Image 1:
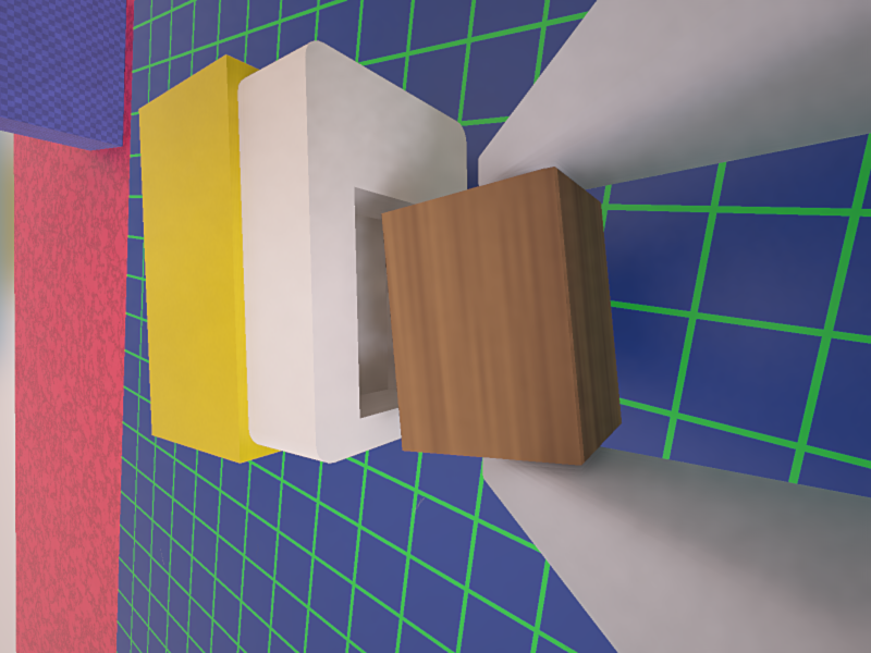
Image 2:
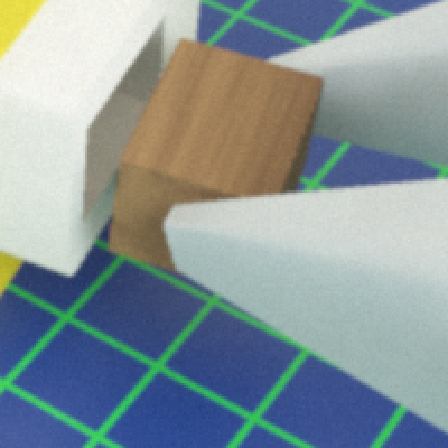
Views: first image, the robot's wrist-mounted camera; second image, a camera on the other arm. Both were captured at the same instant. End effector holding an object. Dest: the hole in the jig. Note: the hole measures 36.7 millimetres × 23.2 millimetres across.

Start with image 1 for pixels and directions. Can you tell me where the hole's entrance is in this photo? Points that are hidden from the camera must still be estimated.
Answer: (403, 303)

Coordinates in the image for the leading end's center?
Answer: (431, 328)

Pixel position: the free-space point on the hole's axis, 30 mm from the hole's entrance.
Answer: (568, 298)

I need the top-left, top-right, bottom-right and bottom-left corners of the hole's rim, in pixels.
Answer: (354, 186), (439, 211), (442, 395), (359, 418)

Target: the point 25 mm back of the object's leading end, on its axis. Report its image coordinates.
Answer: (577, 314)

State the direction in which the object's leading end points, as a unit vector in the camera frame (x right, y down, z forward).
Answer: [-0.83, 0.08, 0.55]

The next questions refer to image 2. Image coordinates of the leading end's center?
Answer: (144, 141)

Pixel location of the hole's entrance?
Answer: (124, 116)

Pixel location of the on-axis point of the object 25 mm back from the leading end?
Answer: (278, 182)

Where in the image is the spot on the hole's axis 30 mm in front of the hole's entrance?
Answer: (279, 166)

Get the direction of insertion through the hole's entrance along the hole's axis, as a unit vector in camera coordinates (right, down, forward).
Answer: [-0.88, -0.27, 0.39]

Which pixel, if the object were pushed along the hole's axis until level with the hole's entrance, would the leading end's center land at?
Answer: (114, 131)

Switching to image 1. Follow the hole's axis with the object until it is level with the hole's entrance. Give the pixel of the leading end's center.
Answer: (405, 328)

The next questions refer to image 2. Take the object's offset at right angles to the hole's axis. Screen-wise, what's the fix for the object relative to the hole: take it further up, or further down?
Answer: Take it further up on the screen.

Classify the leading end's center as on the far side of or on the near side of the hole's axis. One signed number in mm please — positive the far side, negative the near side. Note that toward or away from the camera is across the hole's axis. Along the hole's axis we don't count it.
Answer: -3.1

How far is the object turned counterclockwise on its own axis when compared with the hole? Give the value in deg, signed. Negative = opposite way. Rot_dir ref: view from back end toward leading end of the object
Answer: 0

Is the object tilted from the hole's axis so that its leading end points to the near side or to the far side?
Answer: near side

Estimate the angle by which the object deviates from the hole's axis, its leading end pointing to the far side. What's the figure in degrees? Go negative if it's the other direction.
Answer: -6
